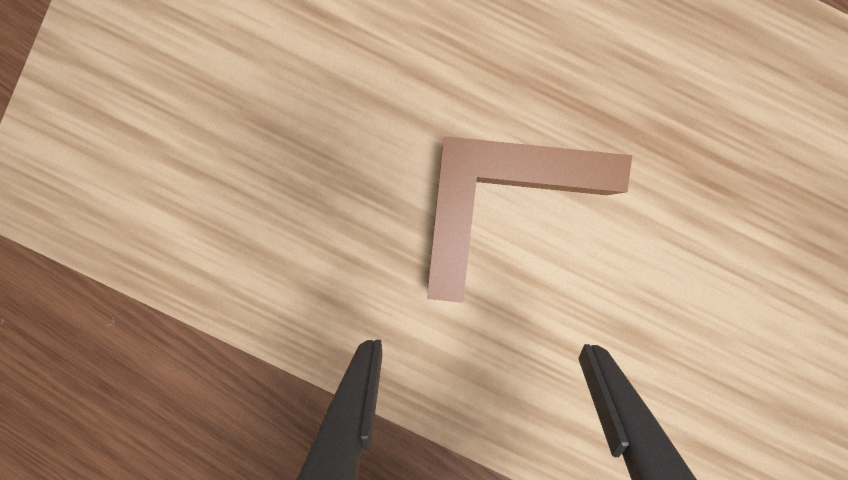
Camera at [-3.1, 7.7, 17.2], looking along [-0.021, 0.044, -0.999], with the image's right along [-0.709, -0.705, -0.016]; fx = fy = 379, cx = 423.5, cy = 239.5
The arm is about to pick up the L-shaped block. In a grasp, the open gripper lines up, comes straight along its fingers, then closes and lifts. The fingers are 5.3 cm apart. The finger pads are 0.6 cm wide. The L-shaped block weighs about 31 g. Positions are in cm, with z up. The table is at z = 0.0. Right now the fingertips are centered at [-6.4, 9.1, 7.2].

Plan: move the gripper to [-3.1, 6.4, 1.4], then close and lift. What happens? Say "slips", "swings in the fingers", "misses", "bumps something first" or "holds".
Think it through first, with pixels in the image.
Open fingertips: [388, 201] and [516, 203]
Their height above the table: 1.4 cm
Way in: clear.
The fingers overlap it by 0.6 cm from their tips.
Width at the pads: 1.5 cm
Once gripped, the pads press on it about 5° from head-on.
Weight: about 31 g
Center of mass: [497, 196]
The pads can hold that.
Answer: holds

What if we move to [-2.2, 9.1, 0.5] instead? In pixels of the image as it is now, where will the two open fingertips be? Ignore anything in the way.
[334, 231] and [454, 233]

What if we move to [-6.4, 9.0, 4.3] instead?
[395, 314] and [549, 317]

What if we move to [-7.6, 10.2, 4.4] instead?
[396, 365] and [551, 369]

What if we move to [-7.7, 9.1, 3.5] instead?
[419, 337] and [564, 340]

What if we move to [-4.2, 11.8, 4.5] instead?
[292, 328] and [447, 331]
